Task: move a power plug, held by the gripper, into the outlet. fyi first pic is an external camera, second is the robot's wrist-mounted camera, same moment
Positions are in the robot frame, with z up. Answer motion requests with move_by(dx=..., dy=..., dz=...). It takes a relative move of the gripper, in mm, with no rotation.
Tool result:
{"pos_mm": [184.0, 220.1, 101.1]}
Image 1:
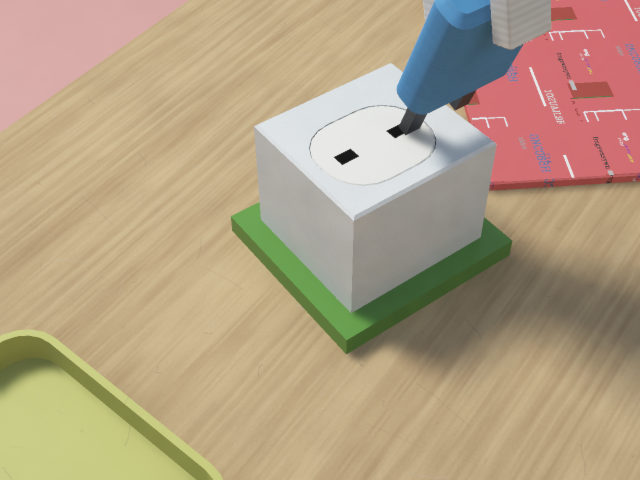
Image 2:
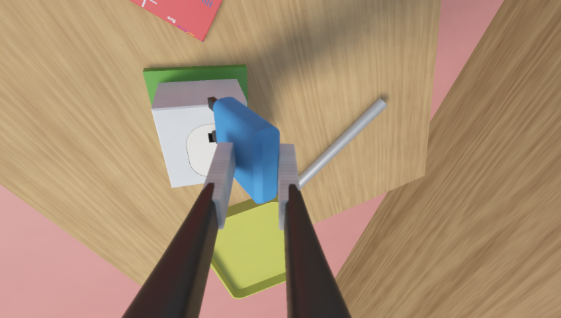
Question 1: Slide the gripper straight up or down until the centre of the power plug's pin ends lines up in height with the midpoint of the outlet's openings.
move_by(dx=0.0, dy=0.0, dz=-0.8)
